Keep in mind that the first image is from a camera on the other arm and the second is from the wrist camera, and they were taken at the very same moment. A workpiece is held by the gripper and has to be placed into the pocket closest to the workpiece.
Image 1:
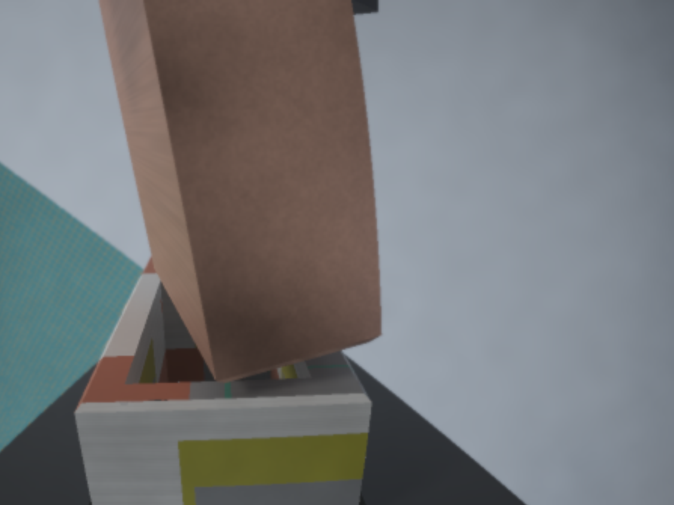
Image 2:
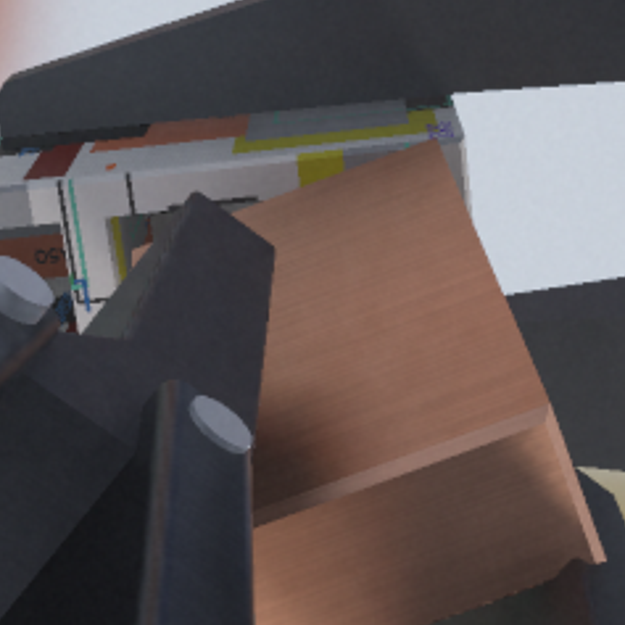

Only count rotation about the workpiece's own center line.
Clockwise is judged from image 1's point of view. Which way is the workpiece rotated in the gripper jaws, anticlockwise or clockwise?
Clockwise
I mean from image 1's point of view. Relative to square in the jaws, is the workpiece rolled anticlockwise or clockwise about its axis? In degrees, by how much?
Clockwise, 32.1°
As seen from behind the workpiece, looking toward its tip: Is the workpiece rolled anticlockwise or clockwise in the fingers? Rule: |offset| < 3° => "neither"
Clockwise
